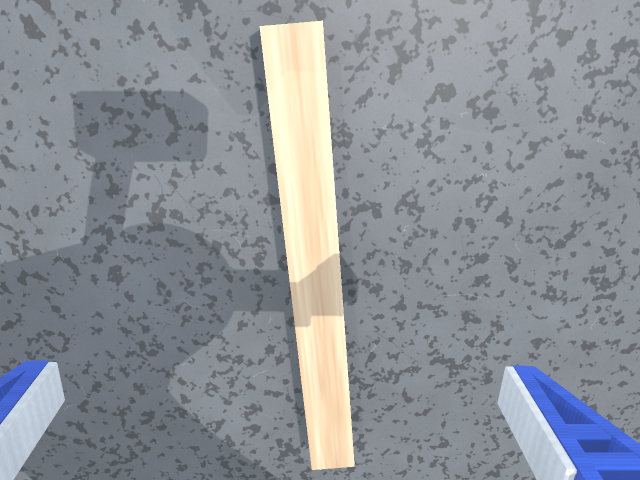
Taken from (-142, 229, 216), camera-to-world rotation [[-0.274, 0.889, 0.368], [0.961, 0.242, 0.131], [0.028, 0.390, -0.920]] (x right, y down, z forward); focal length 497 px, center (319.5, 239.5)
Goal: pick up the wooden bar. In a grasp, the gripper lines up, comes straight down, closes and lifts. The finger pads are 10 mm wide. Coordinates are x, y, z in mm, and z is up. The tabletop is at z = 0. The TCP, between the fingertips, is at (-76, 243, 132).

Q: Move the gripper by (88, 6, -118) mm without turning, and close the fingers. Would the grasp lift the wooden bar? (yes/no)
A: yes

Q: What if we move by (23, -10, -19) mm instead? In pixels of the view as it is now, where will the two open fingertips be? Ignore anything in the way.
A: (45, 394) and (402, 396)

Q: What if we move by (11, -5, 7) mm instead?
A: (12, 442) and (466, 444)
